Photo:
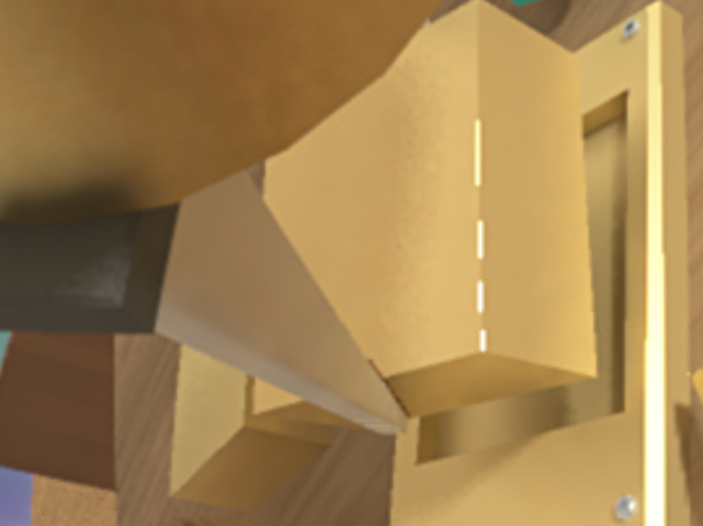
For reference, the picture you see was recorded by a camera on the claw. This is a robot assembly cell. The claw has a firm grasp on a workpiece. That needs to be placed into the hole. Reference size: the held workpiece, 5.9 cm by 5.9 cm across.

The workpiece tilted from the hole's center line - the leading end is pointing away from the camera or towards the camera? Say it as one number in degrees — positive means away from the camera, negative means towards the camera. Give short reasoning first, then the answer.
Leading end at (462, 250)
20 mm back along its center line: (381, 223)
If it were straight, that would be at (371, 217)
The difference has a component of 9.4 px towards the camera
At about 2.33 px/mm, that's 9.4 / 2.33 = 4.0 mm
Its back end leans asin(4.0 / 20) = 12° that way, so its leading end points away from the camera
Answer: 12

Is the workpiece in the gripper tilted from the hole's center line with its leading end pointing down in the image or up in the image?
Up

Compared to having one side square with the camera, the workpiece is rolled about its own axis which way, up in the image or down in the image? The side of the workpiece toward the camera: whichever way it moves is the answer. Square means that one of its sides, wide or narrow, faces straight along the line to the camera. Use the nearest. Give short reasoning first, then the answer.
Across its leading end, its midline runs from (461, 112) to (466, 406)
Square to the camera, that would run from (513, 102) to (414, 399)
So it's rolled about 28° up in the image
Answer: Up

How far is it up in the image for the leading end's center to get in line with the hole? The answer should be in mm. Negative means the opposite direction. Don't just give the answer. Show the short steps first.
Leading end at (462, 250), hole at (514, 286)
Gap along the axis ≈ 12.9 mm
Pushed straight in, it lands at (516, 271)
Its miss has a component of 15.7 px up in the image
Scale that way ≈ 5.16 px/mm
Offset = 15.7 / 5.16 = 3.0 mm
Answer: -3.0

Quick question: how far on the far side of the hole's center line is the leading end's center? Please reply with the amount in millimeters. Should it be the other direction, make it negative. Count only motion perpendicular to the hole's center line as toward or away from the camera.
1.0
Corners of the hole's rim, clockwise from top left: (439, 200), (628, 88), (624, 412), (415, 465)
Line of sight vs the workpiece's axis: 48°
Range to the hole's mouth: 18.3 cm
